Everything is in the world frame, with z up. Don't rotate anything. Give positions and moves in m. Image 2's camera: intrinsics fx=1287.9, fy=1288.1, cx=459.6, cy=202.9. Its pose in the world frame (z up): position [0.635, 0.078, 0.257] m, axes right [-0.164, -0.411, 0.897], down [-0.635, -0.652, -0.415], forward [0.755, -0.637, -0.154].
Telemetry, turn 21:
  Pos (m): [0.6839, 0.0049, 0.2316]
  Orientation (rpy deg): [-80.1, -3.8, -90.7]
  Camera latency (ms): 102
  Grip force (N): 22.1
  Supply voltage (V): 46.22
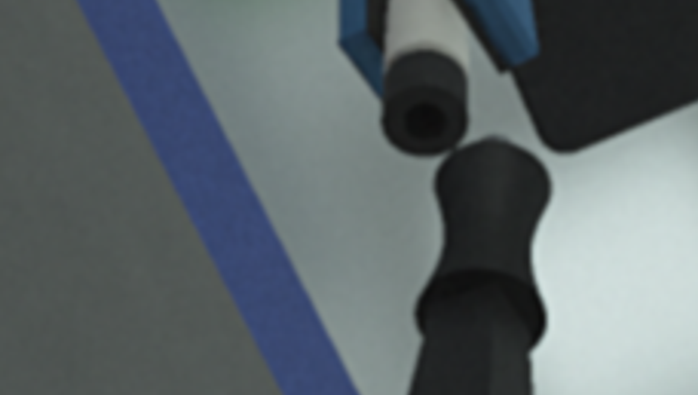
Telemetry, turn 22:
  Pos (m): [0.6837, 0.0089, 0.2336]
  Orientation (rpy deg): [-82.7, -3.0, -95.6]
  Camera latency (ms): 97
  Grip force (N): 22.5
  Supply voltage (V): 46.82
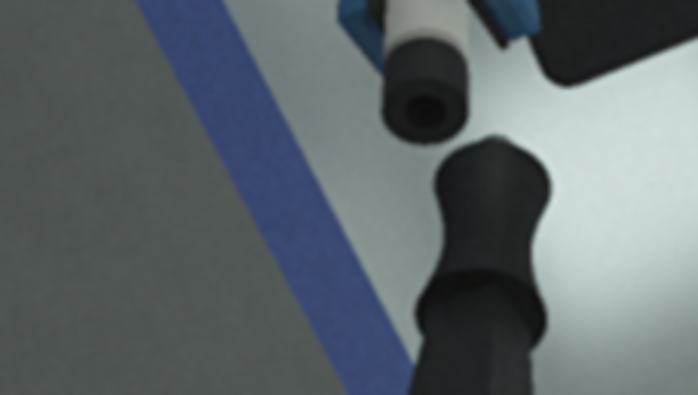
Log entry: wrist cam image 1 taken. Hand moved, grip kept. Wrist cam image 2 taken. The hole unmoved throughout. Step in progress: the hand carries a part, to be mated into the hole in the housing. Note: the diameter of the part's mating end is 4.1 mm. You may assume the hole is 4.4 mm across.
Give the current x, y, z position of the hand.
[0.6837, 0.0089, 0.2336]
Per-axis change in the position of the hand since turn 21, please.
[-0.0002, 0.0040, 0.0020]
